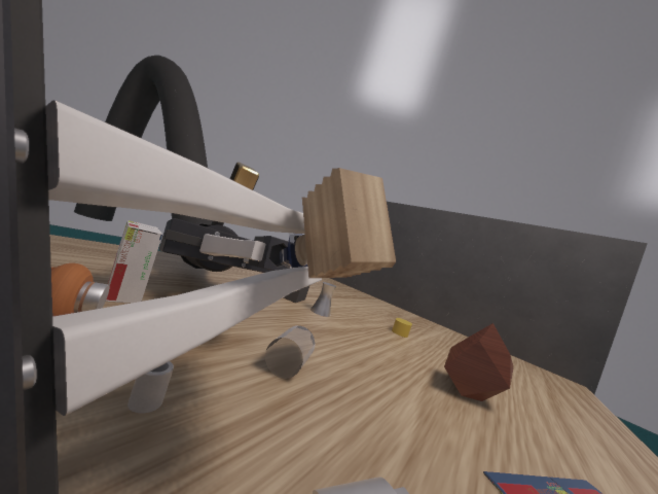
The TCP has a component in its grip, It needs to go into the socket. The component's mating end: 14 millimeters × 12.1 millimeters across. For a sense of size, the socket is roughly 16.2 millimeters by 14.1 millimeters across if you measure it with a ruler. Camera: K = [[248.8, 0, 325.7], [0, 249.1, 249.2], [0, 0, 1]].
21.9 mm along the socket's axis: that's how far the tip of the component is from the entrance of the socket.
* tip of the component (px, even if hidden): (288, 257)
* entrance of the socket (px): (280, 255)
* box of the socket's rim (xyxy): [270, 244, 290, 266]
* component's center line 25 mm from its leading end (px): (307, 247)
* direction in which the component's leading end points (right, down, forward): [-0.51, 0.23, 0.83]
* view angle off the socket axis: 28°
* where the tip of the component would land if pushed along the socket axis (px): (272, 255)

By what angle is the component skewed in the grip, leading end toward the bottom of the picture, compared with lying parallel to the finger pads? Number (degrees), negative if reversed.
12

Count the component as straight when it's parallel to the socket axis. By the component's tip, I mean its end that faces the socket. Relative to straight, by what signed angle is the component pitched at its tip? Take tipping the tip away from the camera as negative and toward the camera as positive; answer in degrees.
-8°

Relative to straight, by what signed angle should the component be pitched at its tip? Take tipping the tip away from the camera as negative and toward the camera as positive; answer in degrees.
+8°

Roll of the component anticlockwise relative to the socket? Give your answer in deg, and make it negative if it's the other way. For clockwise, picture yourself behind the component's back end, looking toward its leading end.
12

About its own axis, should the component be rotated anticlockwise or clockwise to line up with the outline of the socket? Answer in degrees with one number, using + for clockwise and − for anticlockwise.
12

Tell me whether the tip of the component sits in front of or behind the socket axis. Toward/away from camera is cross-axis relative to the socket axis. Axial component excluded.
in front

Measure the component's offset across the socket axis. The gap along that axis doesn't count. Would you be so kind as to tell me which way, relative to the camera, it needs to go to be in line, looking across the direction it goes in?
Away from the camera

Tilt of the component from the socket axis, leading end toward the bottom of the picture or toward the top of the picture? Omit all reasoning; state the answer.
down
